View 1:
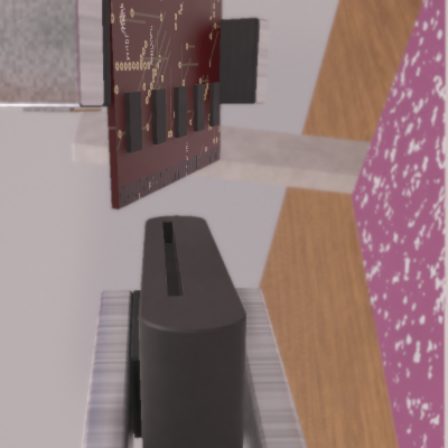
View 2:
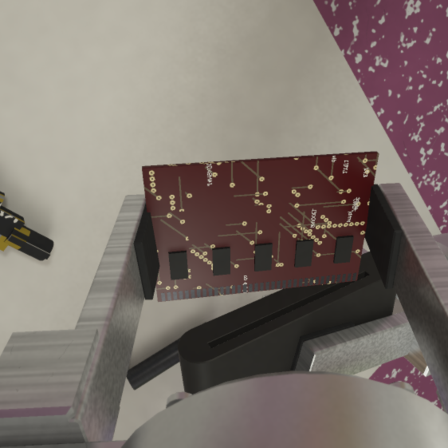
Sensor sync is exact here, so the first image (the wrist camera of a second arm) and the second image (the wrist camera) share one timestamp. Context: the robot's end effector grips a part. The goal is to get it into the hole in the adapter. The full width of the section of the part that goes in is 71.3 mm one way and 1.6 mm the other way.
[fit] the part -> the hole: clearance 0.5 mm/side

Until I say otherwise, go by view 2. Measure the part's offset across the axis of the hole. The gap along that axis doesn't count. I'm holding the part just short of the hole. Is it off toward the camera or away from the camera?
It's off toward the camera.
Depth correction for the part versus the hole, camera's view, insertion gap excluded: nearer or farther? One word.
farther
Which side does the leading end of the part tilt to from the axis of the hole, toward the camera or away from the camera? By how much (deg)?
toward, 1°
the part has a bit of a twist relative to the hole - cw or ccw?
cw
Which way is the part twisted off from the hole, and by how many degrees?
Clockwise, 21°
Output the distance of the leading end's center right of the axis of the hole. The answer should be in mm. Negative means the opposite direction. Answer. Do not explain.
-12.7
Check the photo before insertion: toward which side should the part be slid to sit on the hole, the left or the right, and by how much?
The right, 12.7 mm
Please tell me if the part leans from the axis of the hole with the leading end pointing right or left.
left
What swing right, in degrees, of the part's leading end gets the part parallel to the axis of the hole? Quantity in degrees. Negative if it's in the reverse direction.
2
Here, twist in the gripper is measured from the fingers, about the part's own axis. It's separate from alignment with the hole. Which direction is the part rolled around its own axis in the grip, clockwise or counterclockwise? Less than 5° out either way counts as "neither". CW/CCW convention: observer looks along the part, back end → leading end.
counterclockwise
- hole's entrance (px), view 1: (170, 249)
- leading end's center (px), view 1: (176, 180)
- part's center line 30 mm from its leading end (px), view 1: (175, 41)
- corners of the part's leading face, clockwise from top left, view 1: (114, 208), (213, 160), (218, 160), (122, 208)
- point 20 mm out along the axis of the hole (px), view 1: (169, 157)
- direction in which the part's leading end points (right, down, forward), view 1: [0.03, 0.93, 0.35]
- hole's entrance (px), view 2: (294, 306)
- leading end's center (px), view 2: (260, 290)
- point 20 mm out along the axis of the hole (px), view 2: (296, 264)
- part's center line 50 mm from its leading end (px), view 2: (264, 161)
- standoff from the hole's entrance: 13.6 mm
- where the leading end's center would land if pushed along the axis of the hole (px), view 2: (260, 317)
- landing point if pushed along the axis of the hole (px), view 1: (176, 237)
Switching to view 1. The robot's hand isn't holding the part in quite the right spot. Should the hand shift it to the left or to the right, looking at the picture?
It should shift it to the left.
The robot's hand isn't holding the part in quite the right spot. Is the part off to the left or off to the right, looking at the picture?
It's off to the right.
